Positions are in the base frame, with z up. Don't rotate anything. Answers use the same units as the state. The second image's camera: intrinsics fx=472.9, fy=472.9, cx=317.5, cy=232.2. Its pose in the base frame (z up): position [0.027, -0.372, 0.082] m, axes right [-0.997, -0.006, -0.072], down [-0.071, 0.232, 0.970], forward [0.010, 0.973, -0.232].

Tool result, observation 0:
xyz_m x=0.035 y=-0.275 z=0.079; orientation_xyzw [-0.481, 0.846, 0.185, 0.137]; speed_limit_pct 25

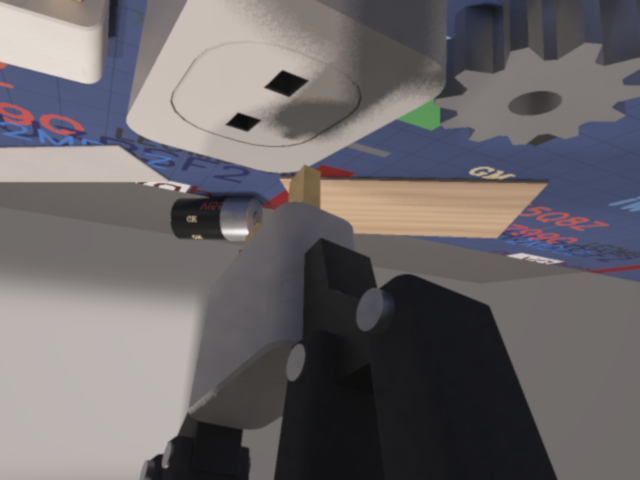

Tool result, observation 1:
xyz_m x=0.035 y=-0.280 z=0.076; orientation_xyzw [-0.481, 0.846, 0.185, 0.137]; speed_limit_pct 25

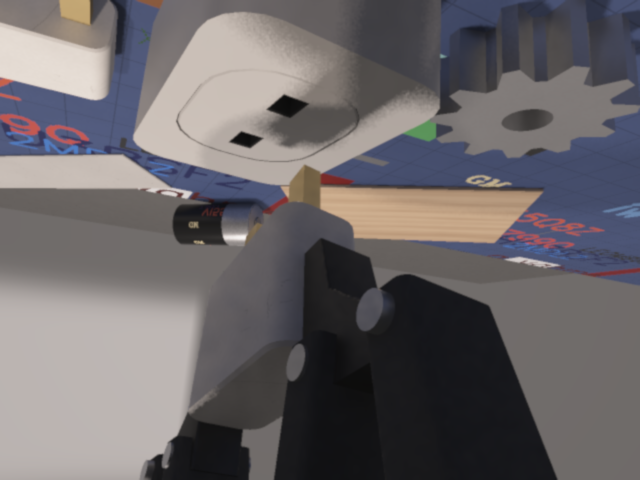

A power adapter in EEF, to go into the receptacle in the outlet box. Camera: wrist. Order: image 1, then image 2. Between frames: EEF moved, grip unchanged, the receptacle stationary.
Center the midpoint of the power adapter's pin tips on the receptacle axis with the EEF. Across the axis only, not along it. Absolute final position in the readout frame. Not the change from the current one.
x=0.040 y=-0.283 z=0.076
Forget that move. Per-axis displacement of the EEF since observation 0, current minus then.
x=0.000 y=-0.005 z=-0.003
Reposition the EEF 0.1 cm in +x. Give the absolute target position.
x=0.036 y=-0.280 z=0.076
